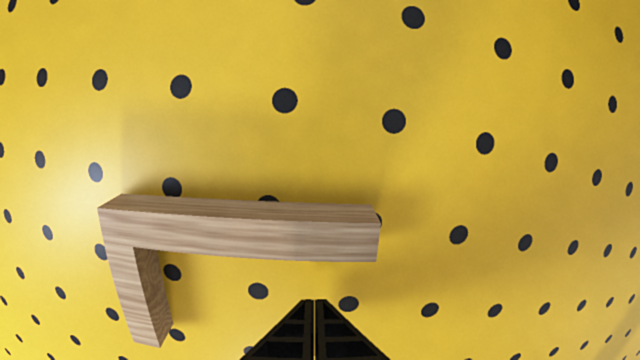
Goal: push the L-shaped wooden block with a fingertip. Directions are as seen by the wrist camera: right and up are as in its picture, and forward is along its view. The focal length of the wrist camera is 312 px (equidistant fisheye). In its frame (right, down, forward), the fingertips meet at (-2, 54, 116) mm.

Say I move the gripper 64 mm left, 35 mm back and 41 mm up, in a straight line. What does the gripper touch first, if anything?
Nothing

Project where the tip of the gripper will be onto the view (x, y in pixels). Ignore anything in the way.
(106, 222)
